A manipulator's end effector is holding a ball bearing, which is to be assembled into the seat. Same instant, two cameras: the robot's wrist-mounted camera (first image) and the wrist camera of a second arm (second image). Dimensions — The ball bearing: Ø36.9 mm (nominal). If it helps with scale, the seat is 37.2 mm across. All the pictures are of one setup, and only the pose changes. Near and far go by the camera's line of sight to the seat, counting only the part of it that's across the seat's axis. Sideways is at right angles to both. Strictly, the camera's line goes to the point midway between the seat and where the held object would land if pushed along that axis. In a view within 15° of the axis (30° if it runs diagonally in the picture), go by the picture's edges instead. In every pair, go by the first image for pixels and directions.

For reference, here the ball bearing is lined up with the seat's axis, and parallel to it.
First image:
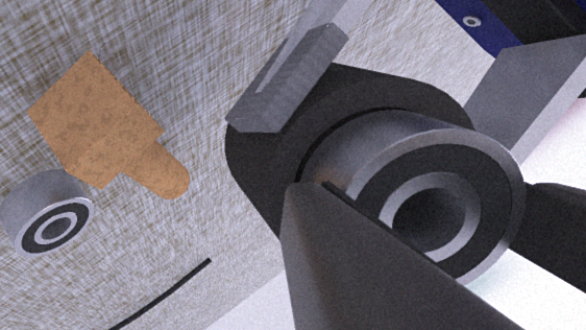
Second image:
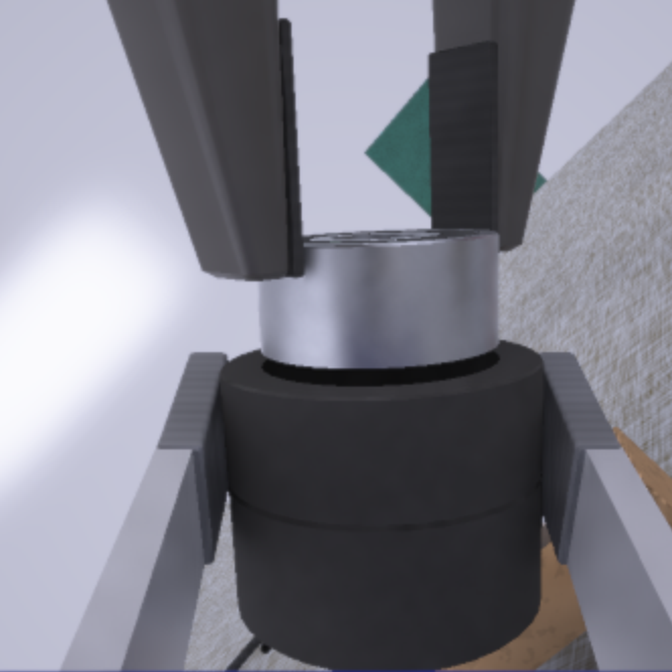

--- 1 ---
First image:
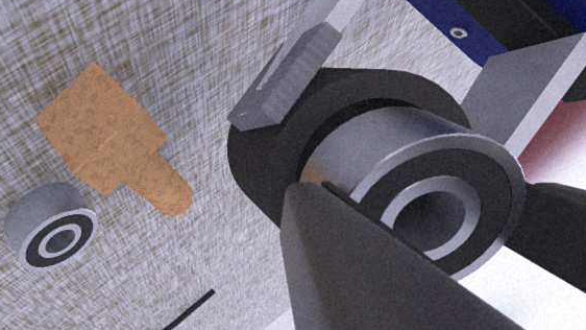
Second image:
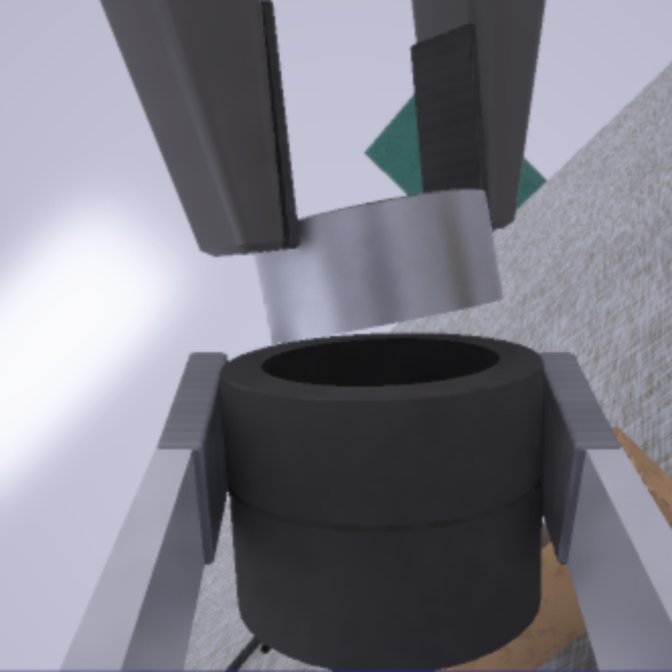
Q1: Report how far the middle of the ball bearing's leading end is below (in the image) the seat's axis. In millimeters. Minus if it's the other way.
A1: 1

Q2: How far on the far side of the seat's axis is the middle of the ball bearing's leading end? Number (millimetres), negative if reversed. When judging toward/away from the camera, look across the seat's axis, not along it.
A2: -2
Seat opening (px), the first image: (372, 174)
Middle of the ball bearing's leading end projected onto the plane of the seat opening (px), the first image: (363, 177)
